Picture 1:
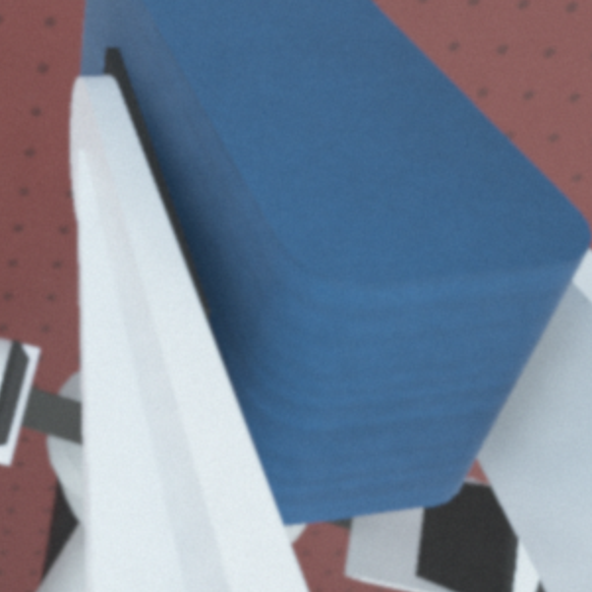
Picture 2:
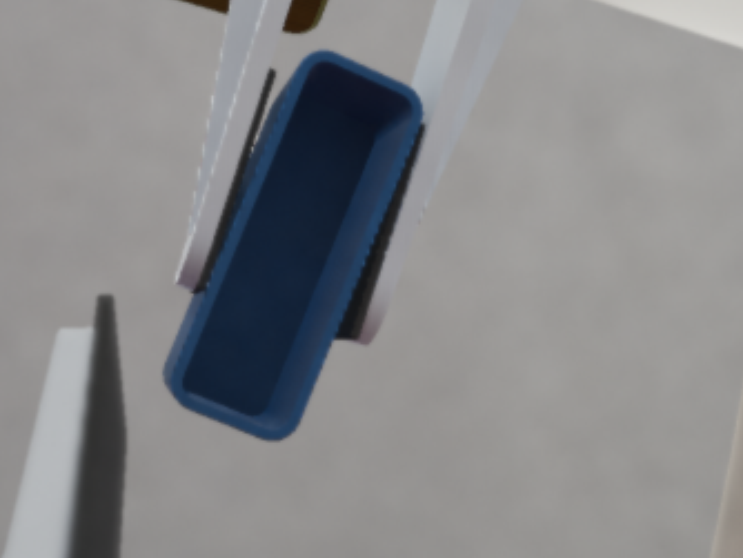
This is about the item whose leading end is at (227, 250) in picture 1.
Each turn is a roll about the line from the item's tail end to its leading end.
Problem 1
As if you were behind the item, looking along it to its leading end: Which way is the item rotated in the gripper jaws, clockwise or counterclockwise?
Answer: counterclockwise
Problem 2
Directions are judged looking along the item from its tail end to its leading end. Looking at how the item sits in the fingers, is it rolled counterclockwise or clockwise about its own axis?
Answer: counterclockwise
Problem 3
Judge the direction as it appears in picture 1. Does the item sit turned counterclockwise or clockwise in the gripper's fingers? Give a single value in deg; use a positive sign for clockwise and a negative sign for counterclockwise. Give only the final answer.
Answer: -4
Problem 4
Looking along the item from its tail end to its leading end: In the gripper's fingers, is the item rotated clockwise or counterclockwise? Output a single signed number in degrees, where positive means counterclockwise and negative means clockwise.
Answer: 4
